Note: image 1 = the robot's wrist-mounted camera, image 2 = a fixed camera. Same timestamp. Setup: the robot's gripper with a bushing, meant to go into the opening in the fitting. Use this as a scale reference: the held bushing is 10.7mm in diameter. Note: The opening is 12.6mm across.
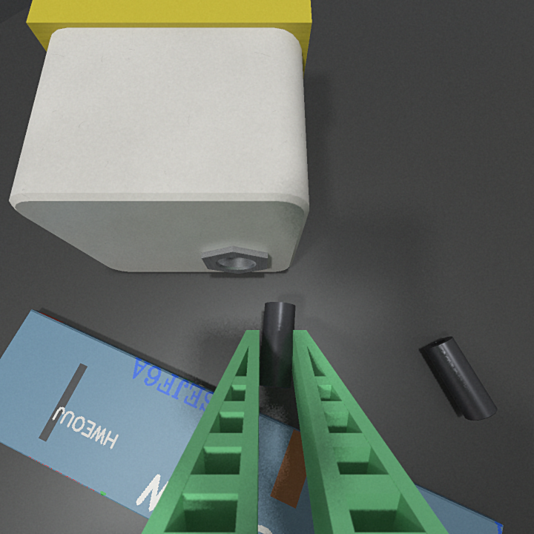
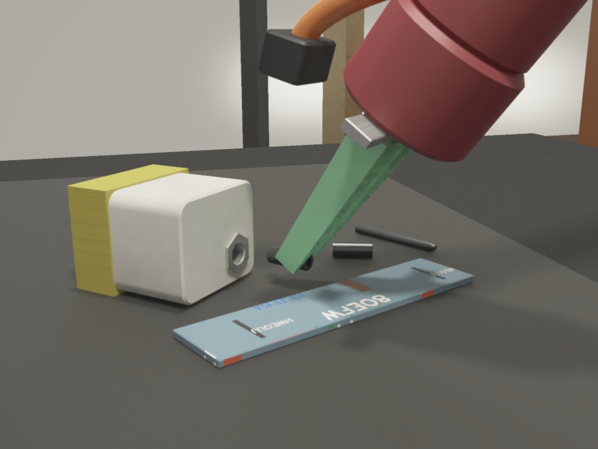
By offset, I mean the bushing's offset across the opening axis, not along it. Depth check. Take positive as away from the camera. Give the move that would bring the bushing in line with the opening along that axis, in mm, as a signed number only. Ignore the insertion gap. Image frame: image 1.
-2.7

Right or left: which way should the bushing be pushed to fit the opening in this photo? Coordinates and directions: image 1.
It should be pushed to the left.

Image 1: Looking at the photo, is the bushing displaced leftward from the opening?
No

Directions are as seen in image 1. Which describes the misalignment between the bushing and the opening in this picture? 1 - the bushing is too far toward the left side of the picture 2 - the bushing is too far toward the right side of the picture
2

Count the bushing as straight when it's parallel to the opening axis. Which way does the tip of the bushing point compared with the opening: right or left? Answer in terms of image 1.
Right

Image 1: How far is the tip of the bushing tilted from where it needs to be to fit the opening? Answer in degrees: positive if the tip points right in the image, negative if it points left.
+5°
